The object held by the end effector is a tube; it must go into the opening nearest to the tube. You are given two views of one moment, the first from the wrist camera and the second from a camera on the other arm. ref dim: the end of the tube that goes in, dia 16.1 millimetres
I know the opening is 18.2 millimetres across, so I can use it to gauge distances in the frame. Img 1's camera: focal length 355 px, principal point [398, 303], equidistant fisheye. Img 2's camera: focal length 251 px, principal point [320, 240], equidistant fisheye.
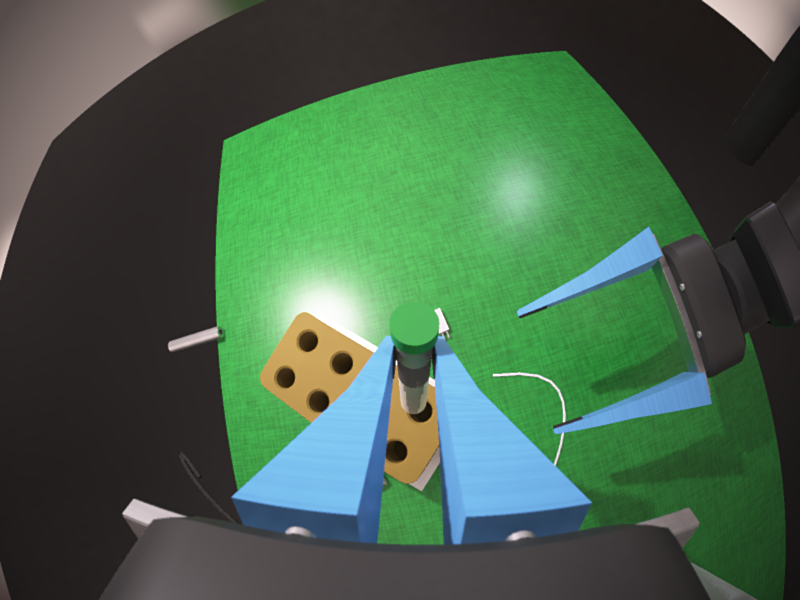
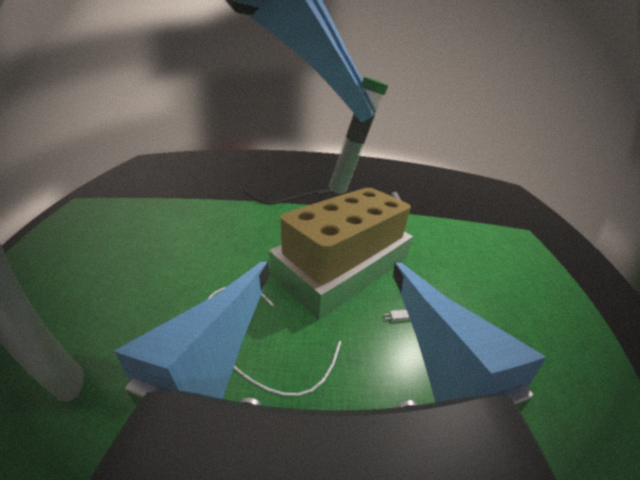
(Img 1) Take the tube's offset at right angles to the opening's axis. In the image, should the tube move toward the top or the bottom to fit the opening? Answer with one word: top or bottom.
bottom
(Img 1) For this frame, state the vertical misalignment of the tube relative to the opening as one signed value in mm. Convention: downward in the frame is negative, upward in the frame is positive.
+4.0 mm
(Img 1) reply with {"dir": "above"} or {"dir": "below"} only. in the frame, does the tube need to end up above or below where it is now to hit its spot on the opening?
{"dir": "below"}
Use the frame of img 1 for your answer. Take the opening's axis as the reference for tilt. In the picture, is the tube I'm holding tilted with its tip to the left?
Yes
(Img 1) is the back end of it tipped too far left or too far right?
right
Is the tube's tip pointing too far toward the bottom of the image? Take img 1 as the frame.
Yes
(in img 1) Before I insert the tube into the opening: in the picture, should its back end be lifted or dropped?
Dropped
